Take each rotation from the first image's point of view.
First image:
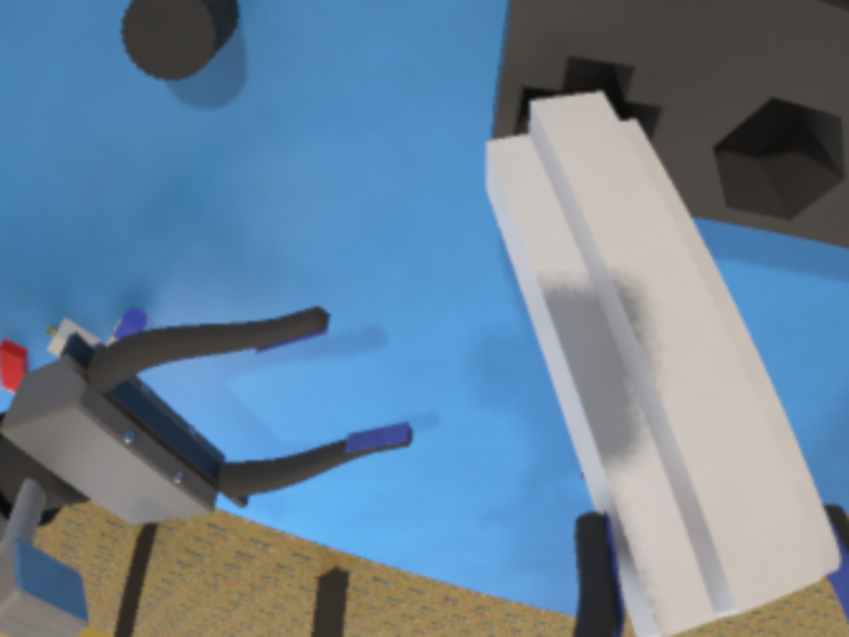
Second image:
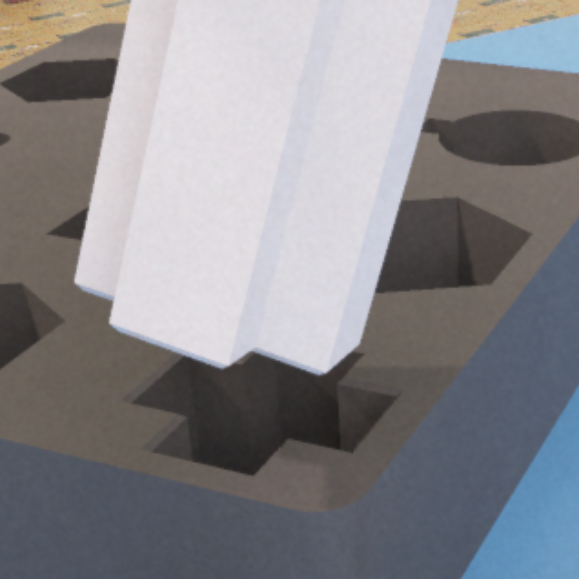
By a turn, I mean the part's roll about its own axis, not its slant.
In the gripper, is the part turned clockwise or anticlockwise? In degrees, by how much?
clockwise, 2 deg
